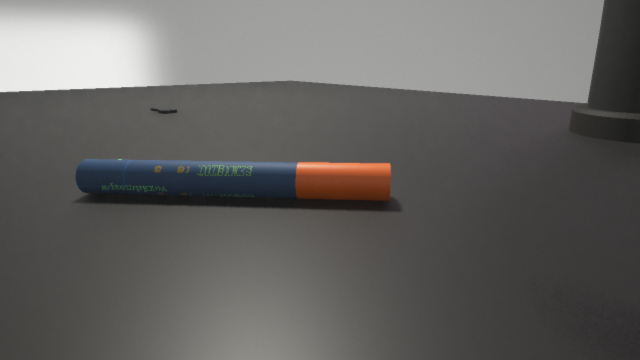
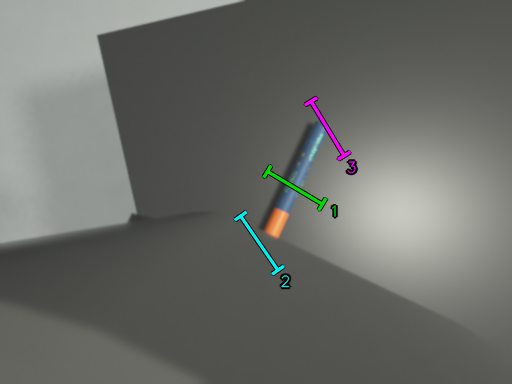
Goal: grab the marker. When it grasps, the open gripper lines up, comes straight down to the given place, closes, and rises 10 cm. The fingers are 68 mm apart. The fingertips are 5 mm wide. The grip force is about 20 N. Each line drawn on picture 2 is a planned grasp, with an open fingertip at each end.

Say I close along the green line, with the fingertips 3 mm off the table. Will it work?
Yes.
